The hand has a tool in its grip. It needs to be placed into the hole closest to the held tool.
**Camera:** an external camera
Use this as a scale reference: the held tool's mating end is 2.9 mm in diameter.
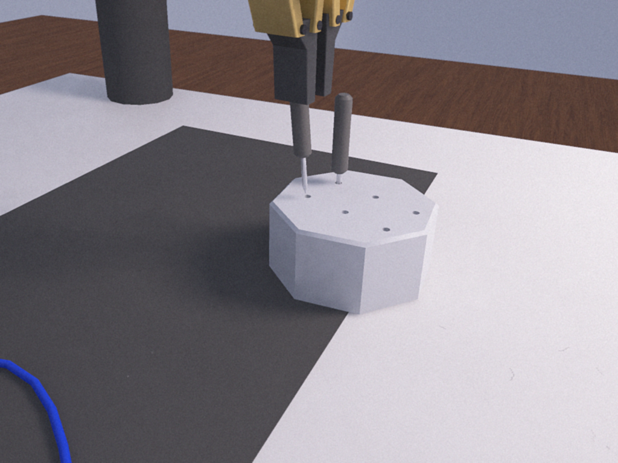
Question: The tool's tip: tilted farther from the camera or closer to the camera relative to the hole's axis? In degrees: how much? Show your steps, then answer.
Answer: If it were straight, the tool would be seen about 65° from end-on
It's seen about 64° from end-on
Its top leans 65 - 64 = 1° closer to the camera, so its tip points farther from the camera
So: farther, 1°

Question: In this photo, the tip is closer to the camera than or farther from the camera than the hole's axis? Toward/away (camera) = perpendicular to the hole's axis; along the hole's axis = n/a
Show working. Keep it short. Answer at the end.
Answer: Tip at (305, 193), hole at (307, 196)
Gap along the axis ≈ 3.0 mm
Pushed straight in, it lands at (305, 198)
Its miss has a component of 1.7 px closer to the camera
Scale that way ≈ 0.74 px/mm
Offset = 1.7 / 0.74 = 2.3 mm
So: closer
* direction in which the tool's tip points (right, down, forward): [0.06, 0.87, 0.49]
